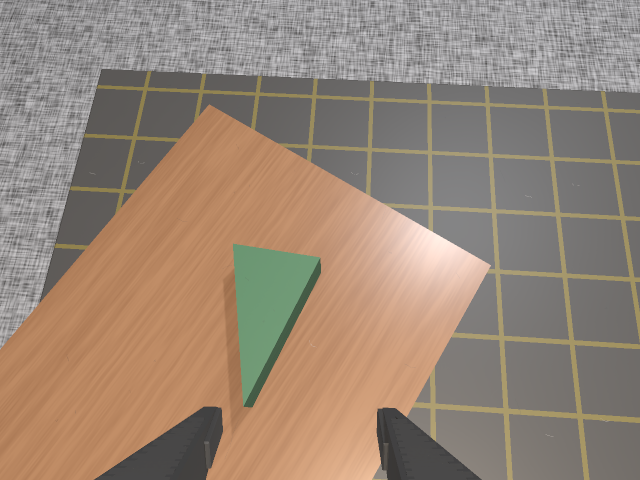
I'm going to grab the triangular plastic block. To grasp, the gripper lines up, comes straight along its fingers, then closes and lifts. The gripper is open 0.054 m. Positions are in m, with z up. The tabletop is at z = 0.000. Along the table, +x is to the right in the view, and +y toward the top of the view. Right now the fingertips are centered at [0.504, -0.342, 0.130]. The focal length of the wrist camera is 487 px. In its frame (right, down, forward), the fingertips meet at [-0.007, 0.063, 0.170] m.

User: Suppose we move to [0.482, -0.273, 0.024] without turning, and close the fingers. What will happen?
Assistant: It's held firmly, and lifts cleanly.
